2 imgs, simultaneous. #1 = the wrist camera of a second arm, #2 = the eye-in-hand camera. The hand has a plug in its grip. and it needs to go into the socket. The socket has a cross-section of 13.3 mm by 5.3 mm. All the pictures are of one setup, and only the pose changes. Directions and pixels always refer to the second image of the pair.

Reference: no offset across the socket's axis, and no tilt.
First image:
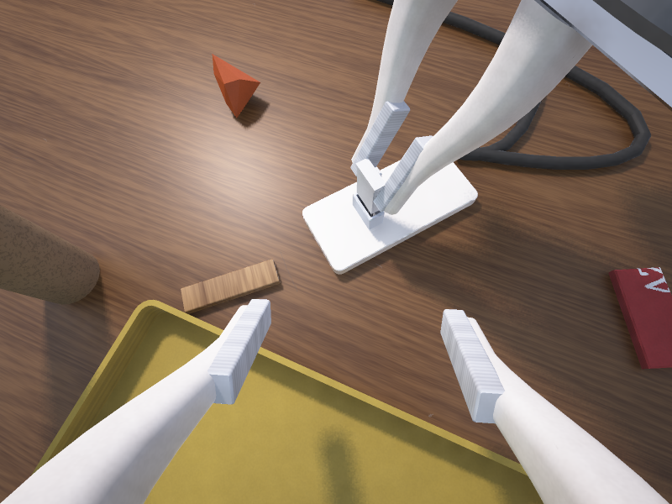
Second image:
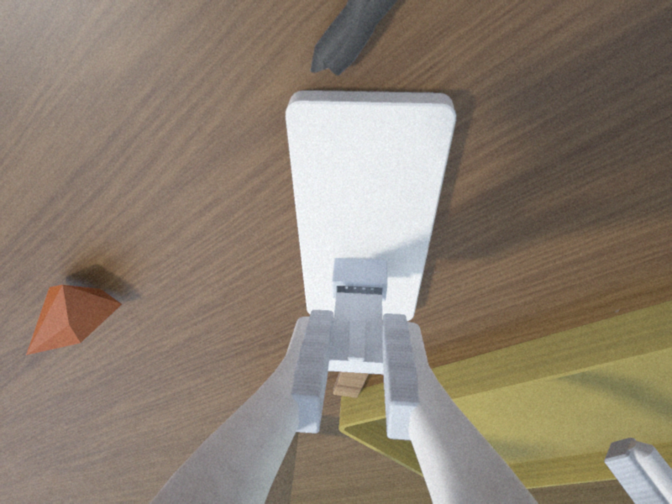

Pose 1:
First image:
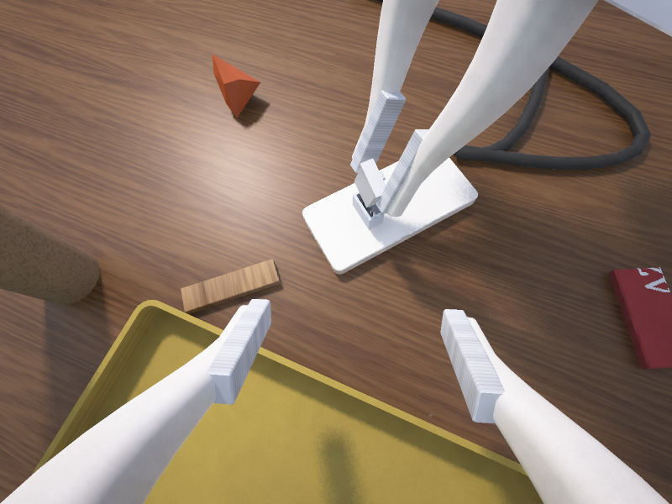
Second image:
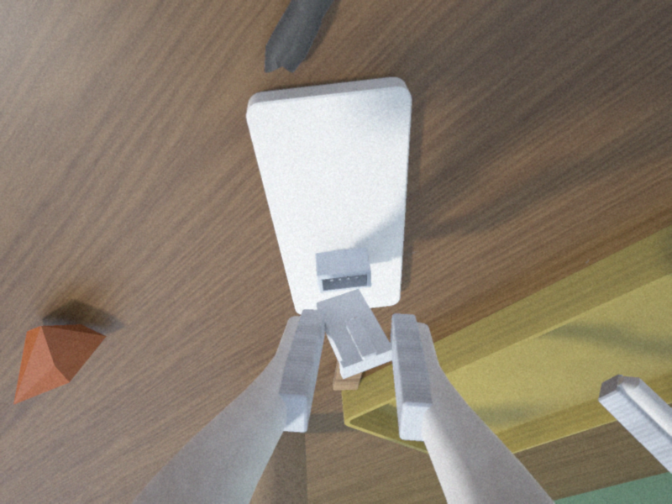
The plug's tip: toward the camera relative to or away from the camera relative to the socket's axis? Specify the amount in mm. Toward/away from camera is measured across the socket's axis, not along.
0 mm
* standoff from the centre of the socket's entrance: 6 mm

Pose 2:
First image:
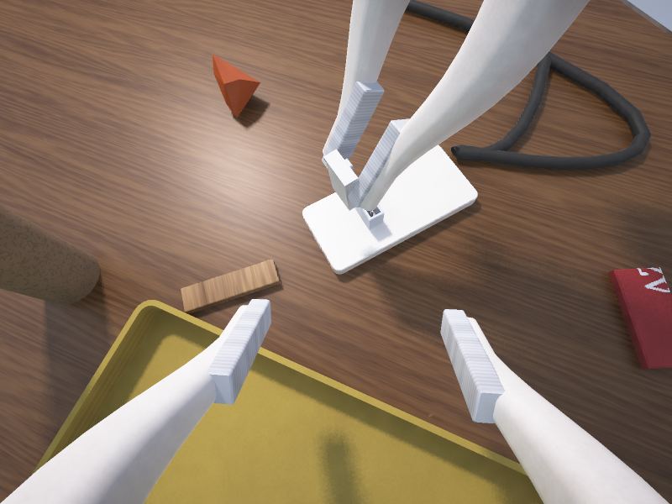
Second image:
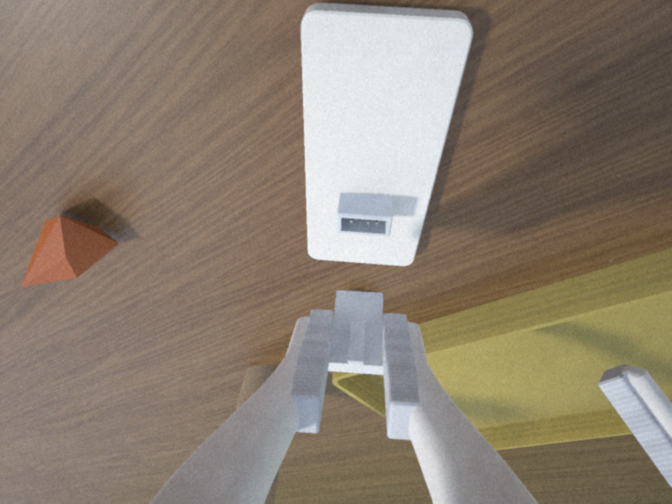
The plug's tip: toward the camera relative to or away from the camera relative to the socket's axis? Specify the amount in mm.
away, 12 mm
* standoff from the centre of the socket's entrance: 17 mm
